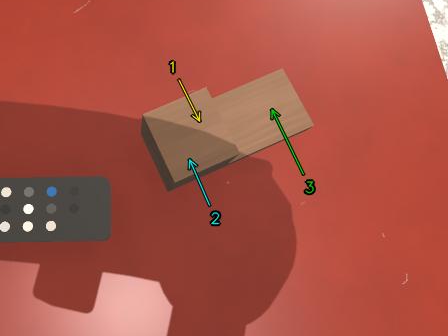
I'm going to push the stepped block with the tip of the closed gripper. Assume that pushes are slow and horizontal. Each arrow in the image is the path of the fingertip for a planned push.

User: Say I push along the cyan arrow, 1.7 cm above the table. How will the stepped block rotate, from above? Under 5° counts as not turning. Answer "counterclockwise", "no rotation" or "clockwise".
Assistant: clockwise
